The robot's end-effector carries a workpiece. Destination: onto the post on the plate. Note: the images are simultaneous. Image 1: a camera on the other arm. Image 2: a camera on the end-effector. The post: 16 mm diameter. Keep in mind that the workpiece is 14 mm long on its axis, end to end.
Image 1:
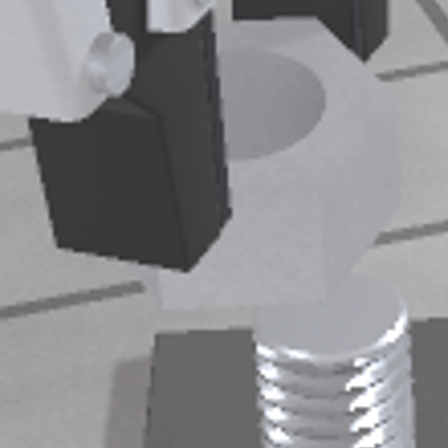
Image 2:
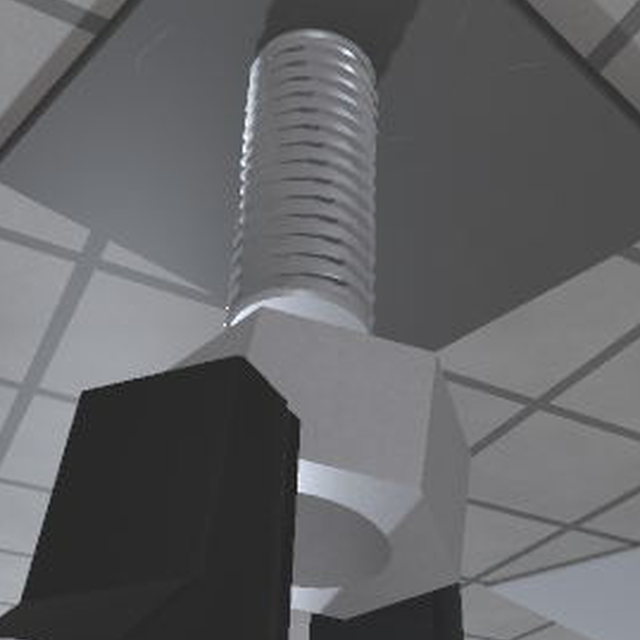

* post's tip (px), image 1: (329, 311)
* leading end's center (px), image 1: (246, 216)
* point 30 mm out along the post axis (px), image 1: (311, 42)
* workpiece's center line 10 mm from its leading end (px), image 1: (238, 134)
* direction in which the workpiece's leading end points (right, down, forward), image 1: [0.06, 0.76, 0.65]
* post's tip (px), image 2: (299, 338)
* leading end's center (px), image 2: (319, 413)
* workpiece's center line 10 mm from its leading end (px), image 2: (300, 506)
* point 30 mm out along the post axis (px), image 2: (283, 613)
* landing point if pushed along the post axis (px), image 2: (324, 297)
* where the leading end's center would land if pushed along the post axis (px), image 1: (256, 331)
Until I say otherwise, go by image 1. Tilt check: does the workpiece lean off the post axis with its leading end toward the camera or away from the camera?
away
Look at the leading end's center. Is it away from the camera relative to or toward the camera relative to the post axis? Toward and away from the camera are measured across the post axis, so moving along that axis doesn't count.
toward
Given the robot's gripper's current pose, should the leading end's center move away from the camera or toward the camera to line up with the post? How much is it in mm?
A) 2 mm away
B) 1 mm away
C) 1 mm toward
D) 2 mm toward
A
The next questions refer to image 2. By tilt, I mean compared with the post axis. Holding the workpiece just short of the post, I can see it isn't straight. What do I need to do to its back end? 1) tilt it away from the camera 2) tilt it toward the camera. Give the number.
1
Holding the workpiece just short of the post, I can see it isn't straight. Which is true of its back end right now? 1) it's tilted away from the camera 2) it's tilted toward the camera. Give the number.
2
